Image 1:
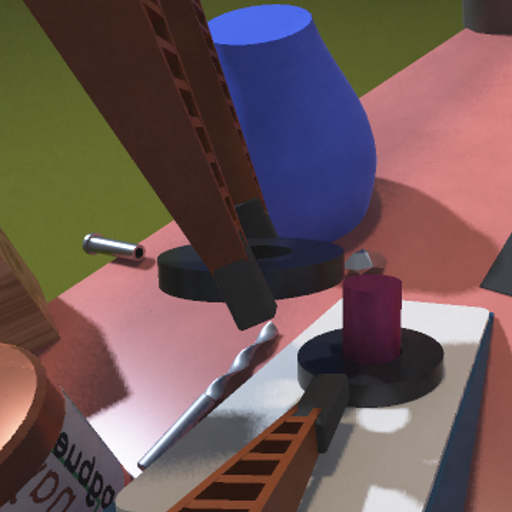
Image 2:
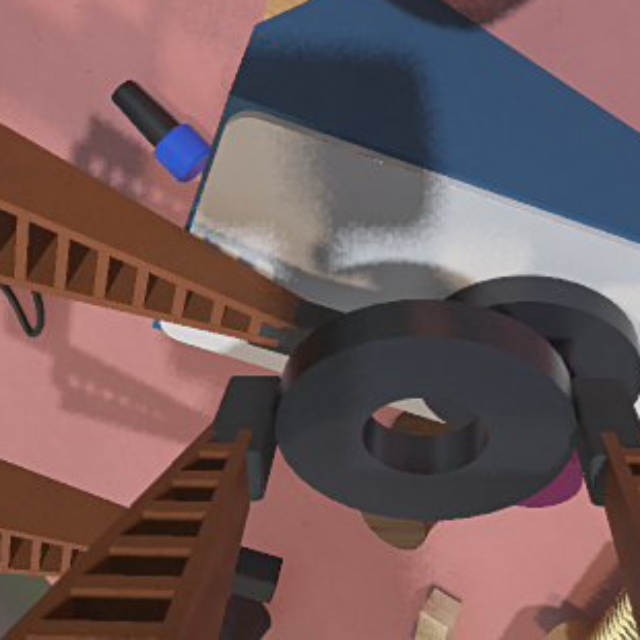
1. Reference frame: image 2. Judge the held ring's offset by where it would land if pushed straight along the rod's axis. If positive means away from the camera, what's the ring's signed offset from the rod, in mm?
-38 mm

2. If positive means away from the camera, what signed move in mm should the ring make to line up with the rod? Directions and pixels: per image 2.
+38 mm

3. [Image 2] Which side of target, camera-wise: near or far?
Near.

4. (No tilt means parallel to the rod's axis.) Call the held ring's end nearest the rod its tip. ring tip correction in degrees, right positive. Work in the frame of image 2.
3

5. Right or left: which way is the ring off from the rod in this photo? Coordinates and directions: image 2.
It's off to the left.

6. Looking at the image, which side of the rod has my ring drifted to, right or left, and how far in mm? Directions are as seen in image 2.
Left, 21 mm

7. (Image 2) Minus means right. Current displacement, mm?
21 mm
